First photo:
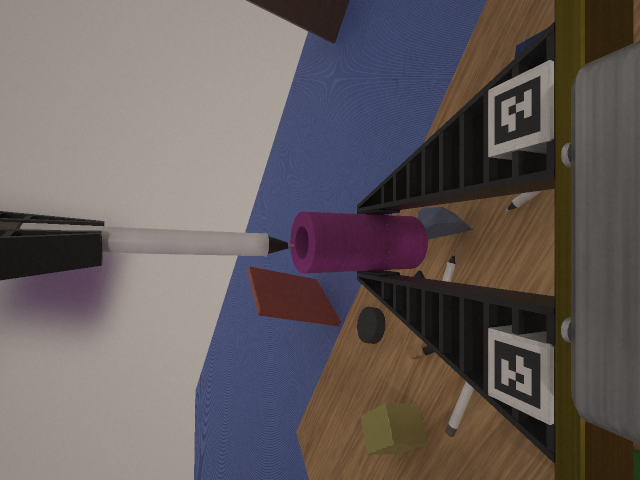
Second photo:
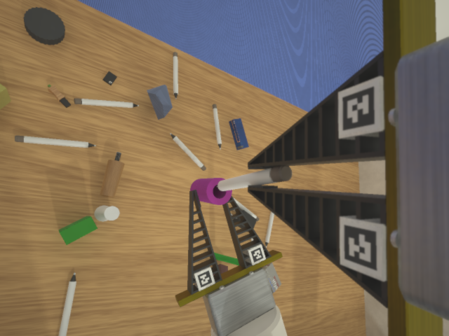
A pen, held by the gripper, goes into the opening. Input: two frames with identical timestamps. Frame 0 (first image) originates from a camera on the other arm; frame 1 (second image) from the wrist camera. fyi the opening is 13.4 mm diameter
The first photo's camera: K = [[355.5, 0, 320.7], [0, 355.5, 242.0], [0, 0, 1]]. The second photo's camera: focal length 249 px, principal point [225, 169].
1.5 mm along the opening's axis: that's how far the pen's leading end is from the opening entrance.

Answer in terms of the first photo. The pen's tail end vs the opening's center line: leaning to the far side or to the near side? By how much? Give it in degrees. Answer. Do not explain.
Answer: 5 degrees to the far side

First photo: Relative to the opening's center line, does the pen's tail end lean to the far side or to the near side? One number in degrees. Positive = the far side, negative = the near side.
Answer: 5

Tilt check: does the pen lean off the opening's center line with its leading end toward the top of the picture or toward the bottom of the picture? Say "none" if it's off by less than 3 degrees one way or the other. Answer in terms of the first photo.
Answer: none

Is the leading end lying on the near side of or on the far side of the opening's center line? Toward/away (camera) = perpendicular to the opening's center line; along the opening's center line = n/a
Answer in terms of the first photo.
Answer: Far side
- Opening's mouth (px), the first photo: [301, 242]
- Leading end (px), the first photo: [293, 245]
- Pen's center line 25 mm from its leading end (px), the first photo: [232, 243]
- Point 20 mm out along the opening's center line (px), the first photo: [253, 242]
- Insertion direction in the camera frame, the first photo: [0.89, 0.00, 0.45]
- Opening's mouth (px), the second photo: [219, 191]
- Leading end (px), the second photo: [217, 186]
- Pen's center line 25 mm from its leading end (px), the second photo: [228, 184]
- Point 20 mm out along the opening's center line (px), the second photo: [228, 192]
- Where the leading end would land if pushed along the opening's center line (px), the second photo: [216, 186]
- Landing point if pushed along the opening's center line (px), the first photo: [297, 245]

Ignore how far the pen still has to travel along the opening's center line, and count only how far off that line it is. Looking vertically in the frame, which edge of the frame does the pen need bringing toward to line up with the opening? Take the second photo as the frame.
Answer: The bottom edge
